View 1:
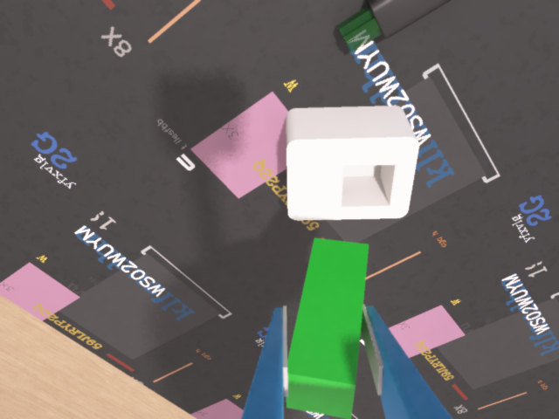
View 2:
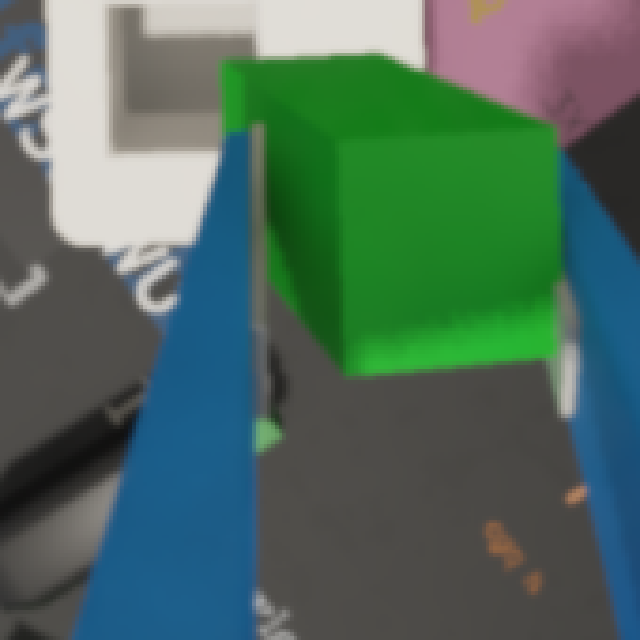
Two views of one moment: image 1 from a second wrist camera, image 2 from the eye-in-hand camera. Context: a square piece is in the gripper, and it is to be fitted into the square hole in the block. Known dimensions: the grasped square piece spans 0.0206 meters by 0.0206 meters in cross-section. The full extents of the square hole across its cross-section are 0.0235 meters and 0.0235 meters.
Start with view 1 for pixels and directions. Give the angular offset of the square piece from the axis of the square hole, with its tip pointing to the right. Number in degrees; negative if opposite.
12

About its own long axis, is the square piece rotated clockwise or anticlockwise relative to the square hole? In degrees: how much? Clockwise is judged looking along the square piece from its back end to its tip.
0 degrees

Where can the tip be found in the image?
[340, 259]

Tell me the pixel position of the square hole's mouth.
[367, 187]

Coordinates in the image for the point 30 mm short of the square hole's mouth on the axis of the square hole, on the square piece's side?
[378, 227]

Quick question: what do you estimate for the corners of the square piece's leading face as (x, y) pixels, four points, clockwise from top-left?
[314, 237], [368, 244], [364, 280], [313, 274]

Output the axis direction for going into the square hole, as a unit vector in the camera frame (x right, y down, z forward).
[0.00, -0.60, 0.80]

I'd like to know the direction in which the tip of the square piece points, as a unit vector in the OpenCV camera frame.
[0.20, -0.64, 0.74]

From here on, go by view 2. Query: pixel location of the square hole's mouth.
[182, 77]

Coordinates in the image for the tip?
[303, 137]

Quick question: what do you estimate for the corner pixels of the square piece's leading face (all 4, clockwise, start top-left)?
[220, 59], [379, 50], [384, 213], [225, 225]

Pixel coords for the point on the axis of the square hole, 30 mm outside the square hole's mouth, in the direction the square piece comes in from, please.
[171, 121]

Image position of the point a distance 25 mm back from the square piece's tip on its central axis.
[355, 176]

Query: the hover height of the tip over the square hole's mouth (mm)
47.3

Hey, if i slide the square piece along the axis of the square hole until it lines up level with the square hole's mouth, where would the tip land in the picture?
[295, 64]

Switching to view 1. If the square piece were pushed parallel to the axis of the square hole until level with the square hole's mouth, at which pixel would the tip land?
[329, 191]
